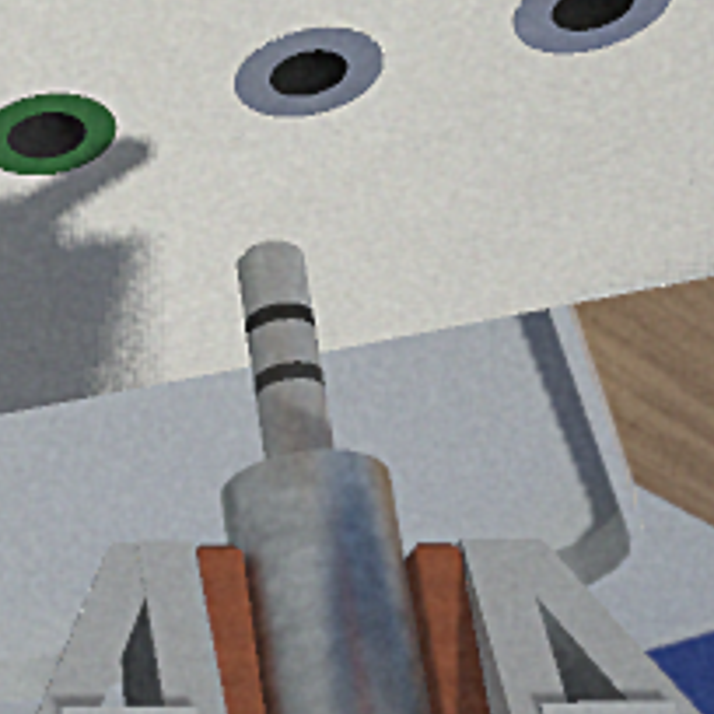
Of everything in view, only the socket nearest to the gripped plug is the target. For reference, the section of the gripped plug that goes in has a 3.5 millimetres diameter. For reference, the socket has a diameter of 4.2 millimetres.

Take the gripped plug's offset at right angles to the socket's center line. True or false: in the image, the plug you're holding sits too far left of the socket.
True
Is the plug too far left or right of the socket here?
left
